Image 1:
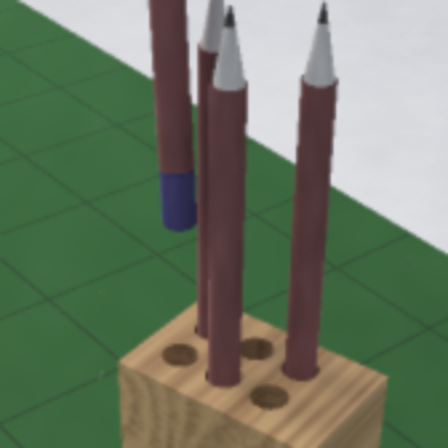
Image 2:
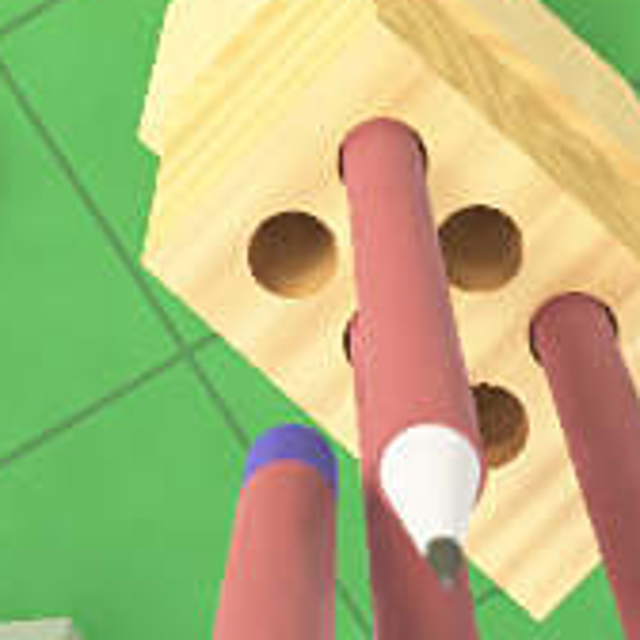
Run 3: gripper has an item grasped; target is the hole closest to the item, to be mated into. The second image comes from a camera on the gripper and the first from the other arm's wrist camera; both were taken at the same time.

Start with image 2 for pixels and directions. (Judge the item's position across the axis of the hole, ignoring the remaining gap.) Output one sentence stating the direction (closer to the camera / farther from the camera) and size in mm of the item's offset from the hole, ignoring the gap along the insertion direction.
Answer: The item is 5.1 mm farther from the camera.
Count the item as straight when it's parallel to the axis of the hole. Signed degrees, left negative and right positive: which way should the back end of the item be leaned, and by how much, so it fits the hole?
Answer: +2°
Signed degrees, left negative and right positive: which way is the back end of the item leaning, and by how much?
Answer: -2°
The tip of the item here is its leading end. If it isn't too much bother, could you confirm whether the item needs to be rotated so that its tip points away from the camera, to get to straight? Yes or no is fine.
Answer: No
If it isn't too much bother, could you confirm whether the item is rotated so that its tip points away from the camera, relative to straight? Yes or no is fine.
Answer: Yes
